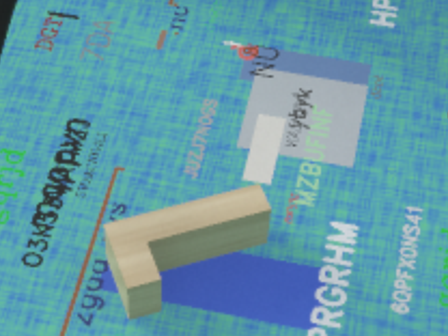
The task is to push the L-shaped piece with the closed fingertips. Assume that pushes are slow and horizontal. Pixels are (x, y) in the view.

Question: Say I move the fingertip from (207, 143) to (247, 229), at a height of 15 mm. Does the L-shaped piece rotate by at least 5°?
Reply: Yes
